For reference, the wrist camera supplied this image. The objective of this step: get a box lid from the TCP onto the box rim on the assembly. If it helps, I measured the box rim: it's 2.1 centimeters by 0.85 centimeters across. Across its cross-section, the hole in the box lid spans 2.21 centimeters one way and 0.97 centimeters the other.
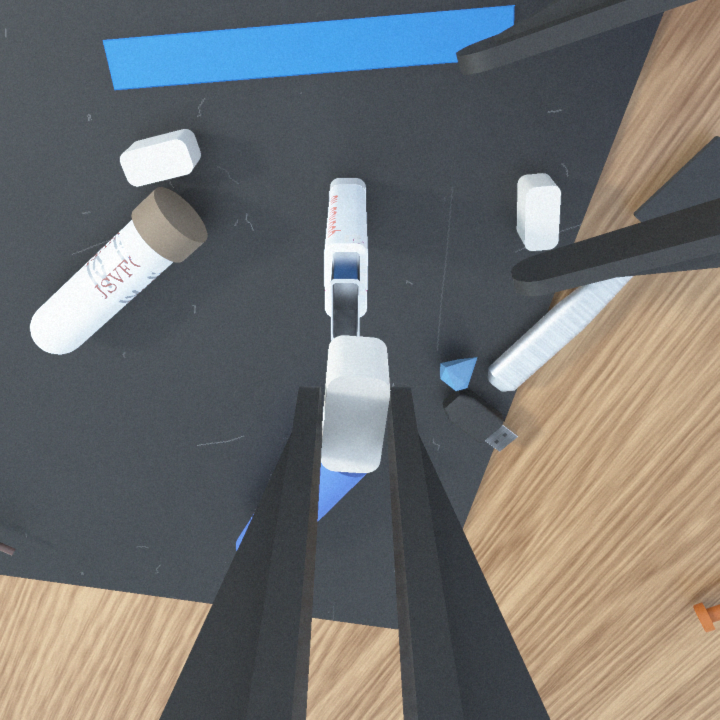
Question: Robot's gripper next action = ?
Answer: Swing the box lid's rear end 2 deg towards the camera, pivoting on its leading end. Twist it 5 deg counterclockwise, as seen from its rear end. Move the box lid 2.5 mm left and 7.3 mm away from the camera. Then push it straight on.

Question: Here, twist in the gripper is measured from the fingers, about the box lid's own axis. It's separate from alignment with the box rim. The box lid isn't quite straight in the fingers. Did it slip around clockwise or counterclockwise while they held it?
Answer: It slipped around clockwise, 5 degrees.

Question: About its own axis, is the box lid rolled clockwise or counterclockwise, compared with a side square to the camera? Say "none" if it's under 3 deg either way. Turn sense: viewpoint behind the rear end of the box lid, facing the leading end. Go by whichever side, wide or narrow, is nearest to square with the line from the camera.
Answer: Clockwise
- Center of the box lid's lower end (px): (354, 382)
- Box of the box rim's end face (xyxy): [330, 279, 360, 342]
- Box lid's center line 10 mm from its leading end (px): (354, 409)
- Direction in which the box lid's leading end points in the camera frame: [-0.01, -0.54, 0.84]
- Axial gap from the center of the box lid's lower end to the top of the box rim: 49.3 mm
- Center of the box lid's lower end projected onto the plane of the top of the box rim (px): (354, 289)
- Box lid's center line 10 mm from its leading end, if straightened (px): (354, 408)
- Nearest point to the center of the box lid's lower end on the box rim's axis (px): (342, 408)
